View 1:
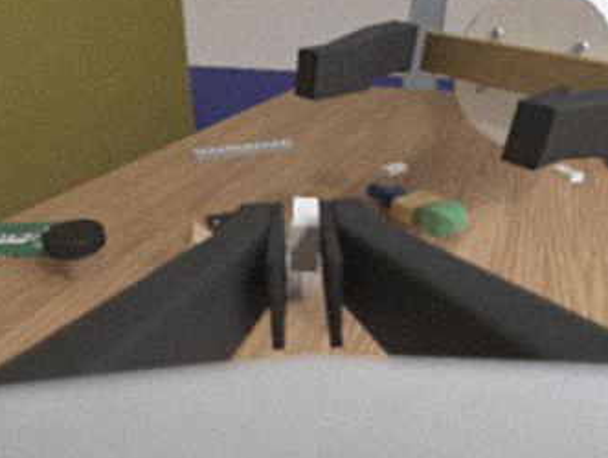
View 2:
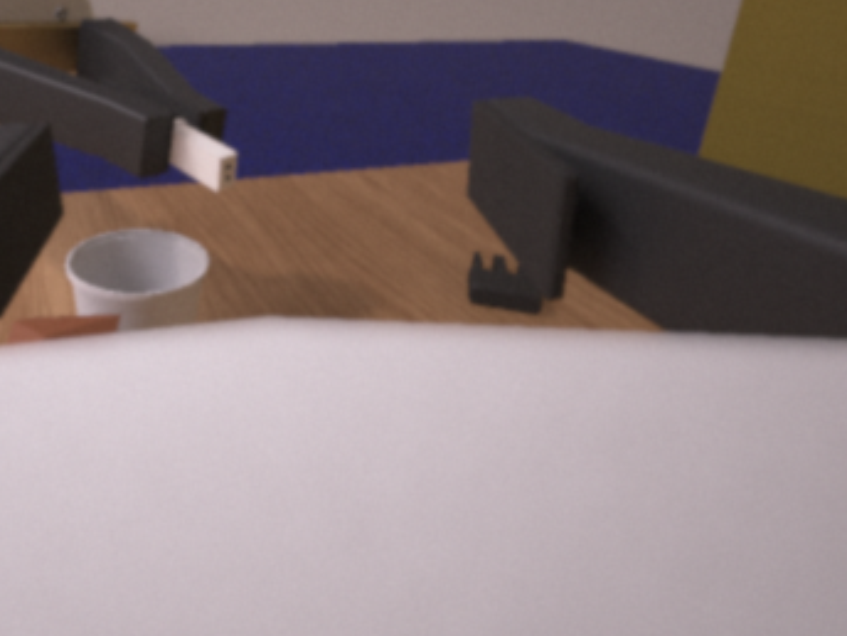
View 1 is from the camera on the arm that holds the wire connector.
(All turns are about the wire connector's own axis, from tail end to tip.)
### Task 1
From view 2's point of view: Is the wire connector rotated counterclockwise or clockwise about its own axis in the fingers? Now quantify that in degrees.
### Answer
Counterclockwise, 6°

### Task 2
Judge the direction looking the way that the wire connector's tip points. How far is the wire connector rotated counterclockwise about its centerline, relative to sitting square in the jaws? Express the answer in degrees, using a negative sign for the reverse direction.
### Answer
-6
